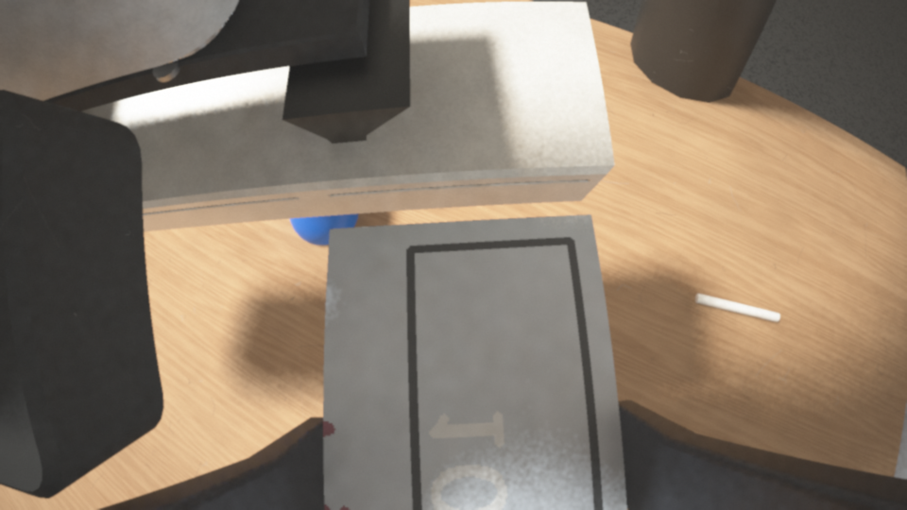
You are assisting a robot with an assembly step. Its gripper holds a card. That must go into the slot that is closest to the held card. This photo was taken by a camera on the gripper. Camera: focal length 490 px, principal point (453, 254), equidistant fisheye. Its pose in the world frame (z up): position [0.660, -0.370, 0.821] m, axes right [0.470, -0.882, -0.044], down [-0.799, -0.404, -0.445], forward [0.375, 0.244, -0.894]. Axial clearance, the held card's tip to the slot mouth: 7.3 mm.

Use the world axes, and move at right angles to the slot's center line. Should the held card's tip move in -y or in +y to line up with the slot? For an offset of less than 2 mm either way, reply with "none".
none

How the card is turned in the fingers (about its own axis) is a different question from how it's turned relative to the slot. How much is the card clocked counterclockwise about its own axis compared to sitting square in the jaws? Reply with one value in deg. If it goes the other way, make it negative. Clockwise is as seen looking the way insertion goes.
0

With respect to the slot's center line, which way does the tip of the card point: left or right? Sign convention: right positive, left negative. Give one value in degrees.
0

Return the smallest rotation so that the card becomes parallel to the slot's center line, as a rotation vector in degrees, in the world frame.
[8, -13, 0]

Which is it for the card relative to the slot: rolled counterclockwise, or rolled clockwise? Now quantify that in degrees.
0 deg

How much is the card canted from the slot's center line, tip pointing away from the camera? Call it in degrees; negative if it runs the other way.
+15

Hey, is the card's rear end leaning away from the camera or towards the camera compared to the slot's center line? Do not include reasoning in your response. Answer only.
Towards

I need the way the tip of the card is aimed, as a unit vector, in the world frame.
[0.86, 0.51, 0.07]

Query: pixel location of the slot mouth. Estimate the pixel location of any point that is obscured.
(459, 186)

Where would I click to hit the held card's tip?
(460, 221)

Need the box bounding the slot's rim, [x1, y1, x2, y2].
[333, 180, 584, 196]

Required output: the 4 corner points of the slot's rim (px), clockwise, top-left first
(333, 194), (584, 180), (583, 181), (334, 196)

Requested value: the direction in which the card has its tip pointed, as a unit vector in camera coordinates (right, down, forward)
[-0.04, -0.92, 0.38]

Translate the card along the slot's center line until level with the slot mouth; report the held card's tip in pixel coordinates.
(458, 186)
